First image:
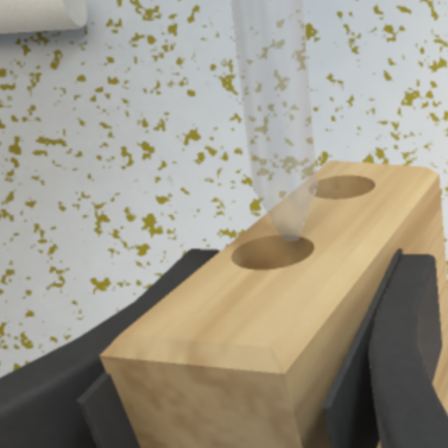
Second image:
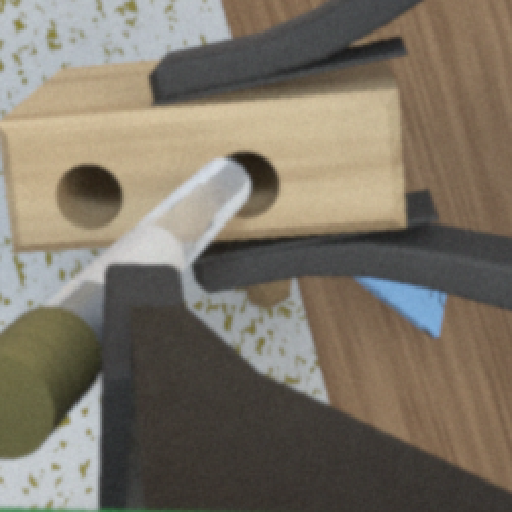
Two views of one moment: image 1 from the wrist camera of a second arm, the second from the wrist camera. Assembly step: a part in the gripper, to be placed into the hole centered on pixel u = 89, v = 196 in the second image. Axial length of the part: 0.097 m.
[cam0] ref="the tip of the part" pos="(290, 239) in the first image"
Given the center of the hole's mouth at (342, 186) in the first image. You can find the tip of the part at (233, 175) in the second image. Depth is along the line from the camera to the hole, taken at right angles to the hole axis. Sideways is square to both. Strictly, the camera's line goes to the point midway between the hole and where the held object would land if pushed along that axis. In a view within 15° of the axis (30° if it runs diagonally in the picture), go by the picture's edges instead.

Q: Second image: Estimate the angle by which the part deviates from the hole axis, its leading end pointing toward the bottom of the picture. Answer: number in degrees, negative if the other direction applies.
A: 1
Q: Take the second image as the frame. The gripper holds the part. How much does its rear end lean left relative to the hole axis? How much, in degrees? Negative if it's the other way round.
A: 9
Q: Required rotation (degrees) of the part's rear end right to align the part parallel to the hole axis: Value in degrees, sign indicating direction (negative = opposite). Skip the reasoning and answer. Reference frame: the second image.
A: 9
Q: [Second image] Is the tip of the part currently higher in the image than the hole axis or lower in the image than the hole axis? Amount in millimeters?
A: Higher, 4.4 mm
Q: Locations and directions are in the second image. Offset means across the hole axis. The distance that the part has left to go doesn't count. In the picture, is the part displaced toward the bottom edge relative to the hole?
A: No
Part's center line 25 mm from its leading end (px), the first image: (271, 43)
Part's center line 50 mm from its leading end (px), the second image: (145, 262)
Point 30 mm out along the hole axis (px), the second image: (55, 249)
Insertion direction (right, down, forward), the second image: [0.15, -0.25, 0.96]
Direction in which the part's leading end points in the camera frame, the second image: [0.30, -0.23, 0.93]
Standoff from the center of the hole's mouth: 1.3 mm
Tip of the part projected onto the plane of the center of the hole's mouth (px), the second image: (233, 173)
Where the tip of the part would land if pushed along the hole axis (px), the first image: (292, 247)
